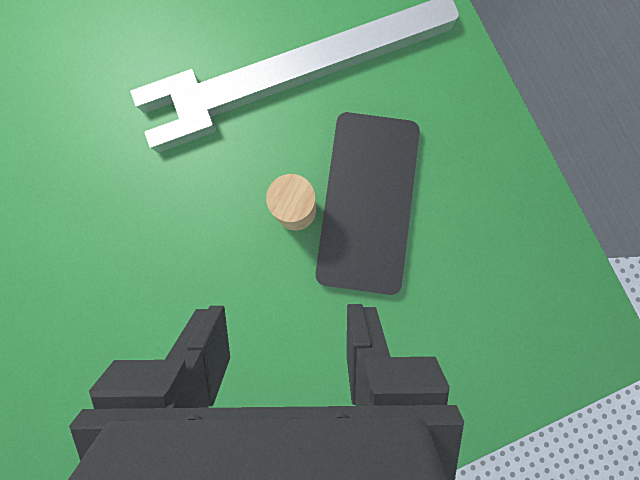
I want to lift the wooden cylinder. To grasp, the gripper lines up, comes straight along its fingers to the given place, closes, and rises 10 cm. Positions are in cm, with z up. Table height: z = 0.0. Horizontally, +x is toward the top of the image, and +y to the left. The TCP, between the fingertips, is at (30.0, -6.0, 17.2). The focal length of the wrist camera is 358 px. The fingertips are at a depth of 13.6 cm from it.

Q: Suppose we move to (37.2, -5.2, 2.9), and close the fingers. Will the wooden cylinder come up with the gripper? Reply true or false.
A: true

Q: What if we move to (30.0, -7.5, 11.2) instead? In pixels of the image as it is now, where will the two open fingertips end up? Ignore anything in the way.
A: (283, 314) and (365, 313)

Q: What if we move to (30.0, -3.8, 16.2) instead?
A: (180, 328) and (290, 326)

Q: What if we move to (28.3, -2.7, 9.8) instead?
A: (202, 340) and (279, 339)

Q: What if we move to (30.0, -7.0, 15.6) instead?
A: (259, 326) and (366, 324)

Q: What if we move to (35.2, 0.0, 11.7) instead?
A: (146, 217) and (228, 216)

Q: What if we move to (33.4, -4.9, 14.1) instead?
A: (222, 247) and (317, 246)

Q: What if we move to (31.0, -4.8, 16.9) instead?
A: (199, 305) and (314, 303)
